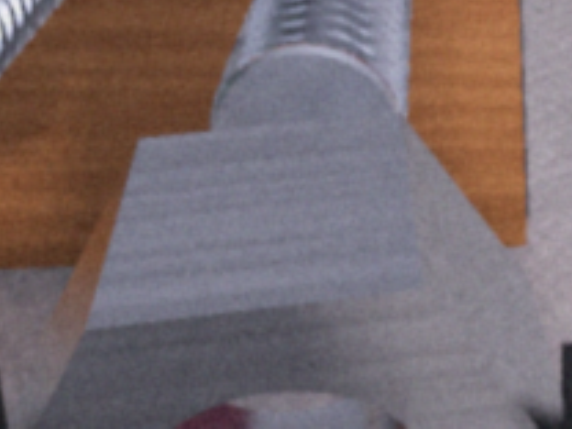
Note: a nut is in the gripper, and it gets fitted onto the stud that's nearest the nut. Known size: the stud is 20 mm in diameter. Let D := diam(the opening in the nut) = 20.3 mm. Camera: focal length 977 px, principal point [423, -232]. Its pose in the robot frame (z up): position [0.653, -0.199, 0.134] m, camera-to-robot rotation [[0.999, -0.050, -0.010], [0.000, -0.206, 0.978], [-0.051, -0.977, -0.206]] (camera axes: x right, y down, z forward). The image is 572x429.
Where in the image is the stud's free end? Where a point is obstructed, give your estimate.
[306, 138]
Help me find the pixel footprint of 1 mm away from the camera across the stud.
9.2
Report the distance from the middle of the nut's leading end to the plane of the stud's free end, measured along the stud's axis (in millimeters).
22
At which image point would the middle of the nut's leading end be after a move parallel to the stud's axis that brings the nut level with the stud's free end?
[319, 138]
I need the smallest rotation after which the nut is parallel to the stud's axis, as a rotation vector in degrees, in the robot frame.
[-3, 0, -6]
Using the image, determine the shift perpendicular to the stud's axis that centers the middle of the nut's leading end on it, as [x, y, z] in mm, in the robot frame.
[-1.3, 0.0, 0.1]
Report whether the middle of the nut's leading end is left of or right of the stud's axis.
right
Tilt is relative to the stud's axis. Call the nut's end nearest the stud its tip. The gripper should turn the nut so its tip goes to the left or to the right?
So the tip goes to the right.
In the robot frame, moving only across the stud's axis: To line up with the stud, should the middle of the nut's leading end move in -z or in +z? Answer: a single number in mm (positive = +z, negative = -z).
0
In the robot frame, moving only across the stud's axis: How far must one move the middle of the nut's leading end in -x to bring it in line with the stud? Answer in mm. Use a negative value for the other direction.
1
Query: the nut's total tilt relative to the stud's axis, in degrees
7
